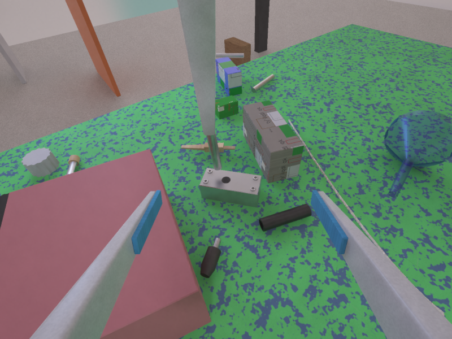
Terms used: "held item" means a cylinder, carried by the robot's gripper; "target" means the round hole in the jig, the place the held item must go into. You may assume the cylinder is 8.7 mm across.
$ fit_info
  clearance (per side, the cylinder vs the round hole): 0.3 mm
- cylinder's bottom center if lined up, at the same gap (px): (225,172)
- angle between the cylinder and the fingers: 6°
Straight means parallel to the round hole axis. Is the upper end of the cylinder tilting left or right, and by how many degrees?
Left, 4 degrees
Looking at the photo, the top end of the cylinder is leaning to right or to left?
left
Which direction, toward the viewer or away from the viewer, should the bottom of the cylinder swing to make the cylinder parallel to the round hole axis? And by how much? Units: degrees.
0°
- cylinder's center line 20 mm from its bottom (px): (214,152)
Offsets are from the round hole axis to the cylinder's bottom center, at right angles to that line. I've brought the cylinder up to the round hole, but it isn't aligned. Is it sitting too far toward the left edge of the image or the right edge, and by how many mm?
The left edge, 6.7 mm
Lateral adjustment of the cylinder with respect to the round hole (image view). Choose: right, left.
Right
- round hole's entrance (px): (226,179)
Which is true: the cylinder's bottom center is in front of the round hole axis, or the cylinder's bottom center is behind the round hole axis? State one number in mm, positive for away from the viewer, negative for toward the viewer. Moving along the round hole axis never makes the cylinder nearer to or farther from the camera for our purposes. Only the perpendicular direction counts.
8.1
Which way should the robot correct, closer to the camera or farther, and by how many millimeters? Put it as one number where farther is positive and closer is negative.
-8.1 mm
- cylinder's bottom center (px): (217,167)
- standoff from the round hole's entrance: 11.4 mm
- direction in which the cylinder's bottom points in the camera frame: [0.12, 0.68, 0.72]
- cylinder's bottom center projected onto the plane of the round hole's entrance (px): (218,174)
